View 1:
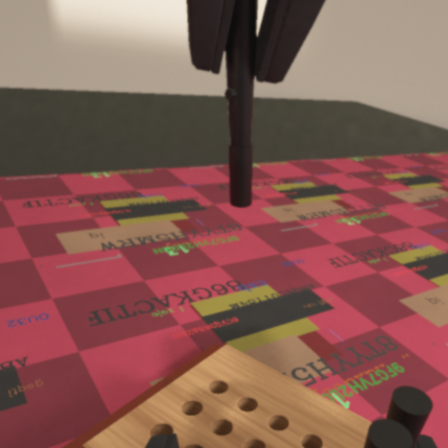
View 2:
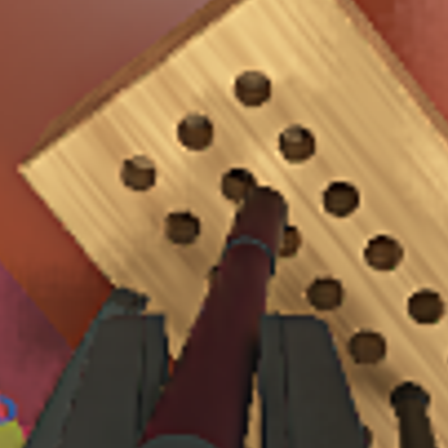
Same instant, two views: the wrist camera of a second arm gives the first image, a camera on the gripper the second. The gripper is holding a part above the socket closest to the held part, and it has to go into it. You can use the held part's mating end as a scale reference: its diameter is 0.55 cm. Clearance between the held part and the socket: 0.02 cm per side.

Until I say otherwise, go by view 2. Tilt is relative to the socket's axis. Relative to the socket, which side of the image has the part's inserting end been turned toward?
Right

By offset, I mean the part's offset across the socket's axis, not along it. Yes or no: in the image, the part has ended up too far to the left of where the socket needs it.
No

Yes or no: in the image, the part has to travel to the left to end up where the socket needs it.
Yes

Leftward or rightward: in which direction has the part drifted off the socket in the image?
Rightward

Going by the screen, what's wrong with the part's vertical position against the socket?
It's high

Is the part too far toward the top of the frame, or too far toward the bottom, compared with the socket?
Too far toward the top
